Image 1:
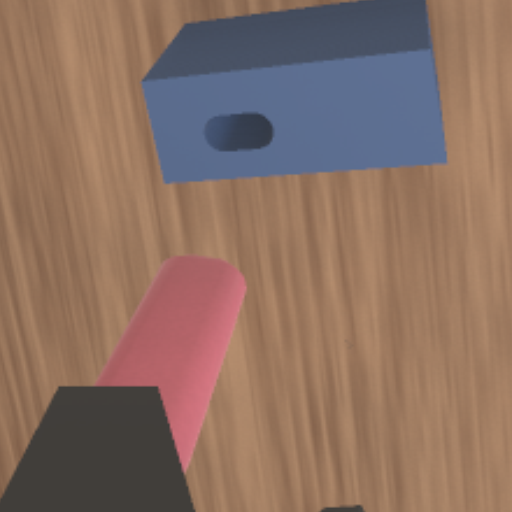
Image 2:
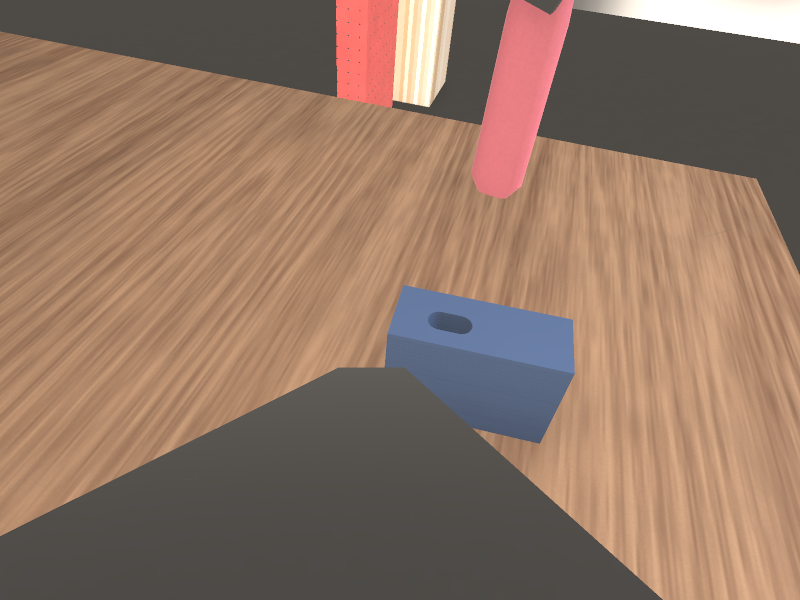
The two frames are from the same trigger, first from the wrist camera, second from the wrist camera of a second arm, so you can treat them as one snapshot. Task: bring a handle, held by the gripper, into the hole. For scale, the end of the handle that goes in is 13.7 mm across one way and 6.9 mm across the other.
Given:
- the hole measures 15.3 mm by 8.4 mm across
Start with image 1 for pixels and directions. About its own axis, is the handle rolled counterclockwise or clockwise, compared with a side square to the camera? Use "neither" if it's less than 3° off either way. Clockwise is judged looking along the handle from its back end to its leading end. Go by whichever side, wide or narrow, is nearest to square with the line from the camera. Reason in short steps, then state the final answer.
Across its leading end, its midline runs from (181, 265) to (232, 273)
Square to the camera, that would run from (183, 257) to (230, 281)
So it's rolled about 20° counterclockwise
Answer: Counterclockwise
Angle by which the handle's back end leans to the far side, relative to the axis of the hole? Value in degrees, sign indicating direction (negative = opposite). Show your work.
If it were straight, the handle would be seen about 36° from end-on
It's seen about 29° from end-on
Its back end leans 36 - 29 = 7° to the near side, so its leading end points to the far side
Answer: -7
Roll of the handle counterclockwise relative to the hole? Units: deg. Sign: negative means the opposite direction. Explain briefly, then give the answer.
Across its leading end, its midline runs from (181, 265) to (232, 273)
Matched to the hole, that would run from (182, 270) to (232, 267)
So it's rolled about 13° clockwise
Answer: -13
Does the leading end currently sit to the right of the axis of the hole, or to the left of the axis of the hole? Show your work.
Leading end at (207, 269), hole at (238, 132)
Gap along the axis ≈ 51.6 mm
Pushed straight in, it lands at (257, 131)
Its miss has a component of 17.3 px right
Scale that way ≈ 4.75 px/mm
Offset = 17.3 / 4.75 = 3.6 mm
Answer: Right
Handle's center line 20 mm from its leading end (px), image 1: (177, 337)
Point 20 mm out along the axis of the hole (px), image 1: (220, 176)
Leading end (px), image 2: (492, 192)
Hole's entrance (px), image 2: (450, 322)
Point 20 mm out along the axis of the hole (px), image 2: (459, 278)
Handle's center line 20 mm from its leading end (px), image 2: (512, 117)
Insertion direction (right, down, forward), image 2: [-0.07, 0.72, 0.69]
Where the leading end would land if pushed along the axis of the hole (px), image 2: (462, 325)
